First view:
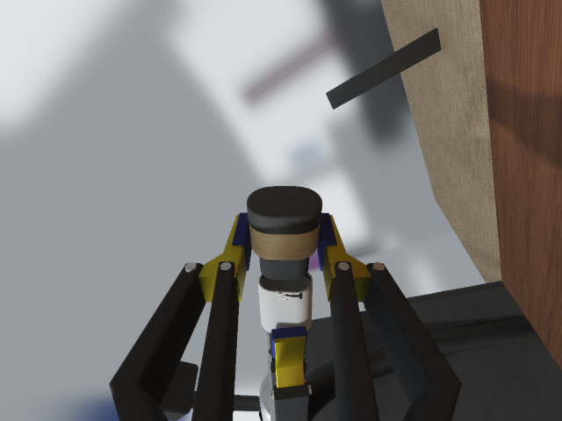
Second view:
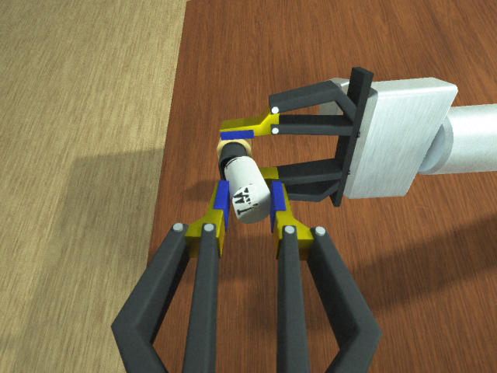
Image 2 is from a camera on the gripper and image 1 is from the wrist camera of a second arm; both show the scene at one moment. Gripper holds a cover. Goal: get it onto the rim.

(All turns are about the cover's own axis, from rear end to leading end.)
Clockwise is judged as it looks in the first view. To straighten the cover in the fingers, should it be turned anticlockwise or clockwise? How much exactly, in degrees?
10° anticlockwise
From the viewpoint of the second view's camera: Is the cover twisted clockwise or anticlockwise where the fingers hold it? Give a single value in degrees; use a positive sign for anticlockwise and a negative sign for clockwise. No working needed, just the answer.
+10
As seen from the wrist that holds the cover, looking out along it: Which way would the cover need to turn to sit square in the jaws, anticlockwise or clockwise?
clockwise
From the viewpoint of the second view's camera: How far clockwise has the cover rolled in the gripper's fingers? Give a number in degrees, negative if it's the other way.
-10
